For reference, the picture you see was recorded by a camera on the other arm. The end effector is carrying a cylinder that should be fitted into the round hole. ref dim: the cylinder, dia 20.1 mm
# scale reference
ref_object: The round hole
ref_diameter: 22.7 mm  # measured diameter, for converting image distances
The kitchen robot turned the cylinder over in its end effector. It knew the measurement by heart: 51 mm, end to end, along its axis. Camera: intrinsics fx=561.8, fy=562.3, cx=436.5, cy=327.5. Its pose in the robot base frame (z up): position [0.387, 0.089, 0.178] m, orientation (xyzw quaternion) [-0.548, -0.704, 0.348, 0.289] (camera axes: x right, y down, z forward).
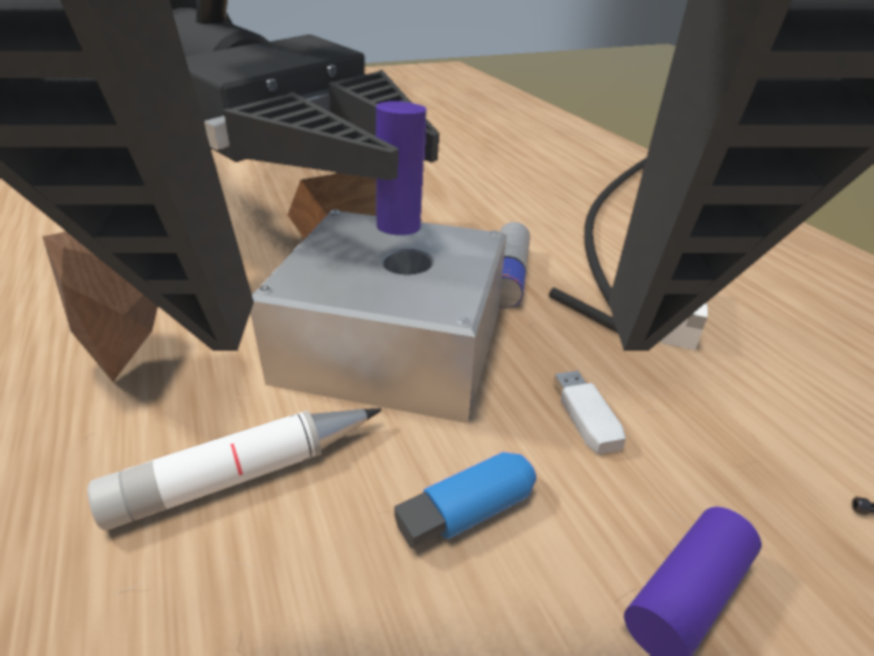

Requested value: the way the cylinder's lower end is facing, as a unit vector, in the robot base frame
[0.06, -0.03, -1.00]

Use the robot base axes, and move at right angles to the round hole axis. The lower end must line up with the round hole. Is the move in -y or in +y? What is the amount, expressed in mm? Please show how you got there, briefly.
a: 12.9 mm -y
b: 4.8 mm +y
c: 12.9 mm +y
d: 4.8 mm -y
Move right ≈ 3.9 mm, along [-0.29, 0.96, 0.00]
Move away from the camera ≈ -3.7 mm, along [-0.96, -0.29, 0.00]
y: 3.9 × 0.96 + -3.7 × -0.29 = 4.8 mm
=> b

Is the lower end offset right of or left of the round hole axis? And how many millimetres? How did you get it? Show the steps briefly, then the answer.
Lower end at (398, 226), round hole at (407, 261)
Gap along the axis ≈ 15.8 mm
Pushed straight in, it lands at (399, 257)
Its miss has a component of 8.4 px left
Scale that way ≈ 2.16 px/mm
Offset = 8.4 / 2.16 = 3.9 mm
=> 3.9 mm left

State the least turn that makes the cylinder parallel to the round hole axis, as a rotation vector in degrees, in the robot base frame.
[1, 3, 0]

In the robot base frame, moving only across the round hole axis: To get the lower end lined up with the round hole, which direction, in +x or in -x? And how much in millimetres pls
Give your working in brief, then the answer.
Move right ≈ 3.9 mm, along [-0.29, 0.96, 0.00]
Move away from the camera ≈ -3.7 mm, along [-0.96, -0.29, 0.00]
x: 3.9 × -0.29 + -3.7 × -0.96 = 2.4 mm
=> 2.4 mm +x
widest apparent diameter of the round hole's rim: 49 px
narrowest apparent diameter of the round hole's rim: 24 px
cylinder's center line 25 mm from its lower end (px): (400, 171)
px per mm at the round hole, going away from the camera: 1.1
